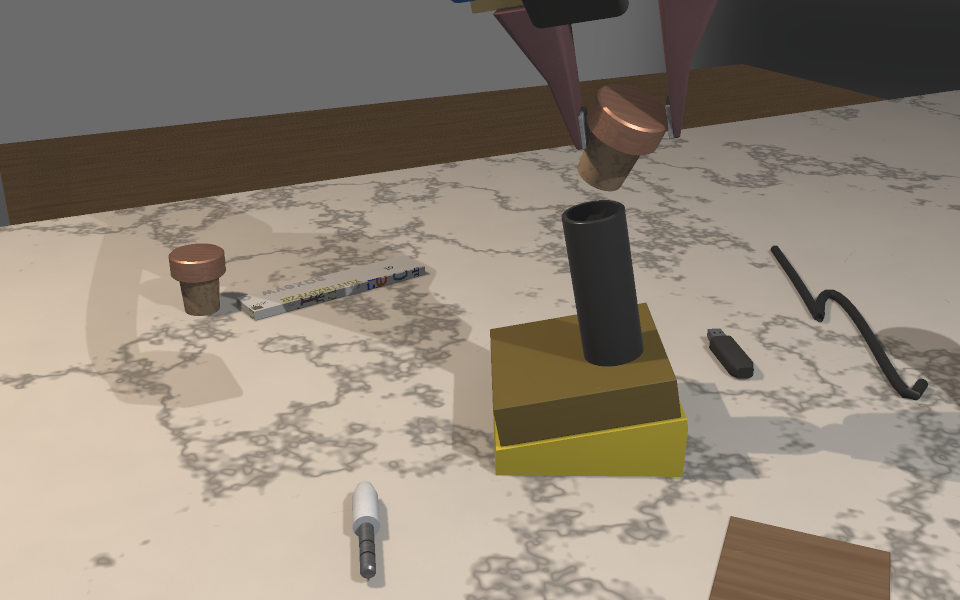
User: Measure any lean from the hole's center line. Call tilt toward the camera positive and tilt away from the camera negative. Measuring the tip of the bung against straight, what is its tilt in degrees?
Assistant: -19.9°
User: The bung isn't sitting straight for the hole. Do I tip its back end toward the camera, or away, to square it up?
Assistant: Away
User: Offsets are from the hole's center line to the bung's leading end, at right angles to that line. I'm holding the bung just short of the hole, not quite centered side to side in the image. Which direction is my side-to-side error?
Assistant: Rightward.
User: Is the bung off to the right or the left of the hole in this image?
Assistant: The right
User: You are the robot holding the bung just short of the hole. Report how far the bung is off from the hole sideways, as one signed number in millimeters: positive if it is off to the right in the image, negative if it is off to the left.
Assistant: +5.3 mm
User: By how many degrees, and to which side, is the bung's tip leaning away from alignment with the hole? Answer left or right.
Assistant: 29.0 degrees, left
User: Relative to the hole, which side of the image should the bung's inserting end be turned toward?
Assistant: Right
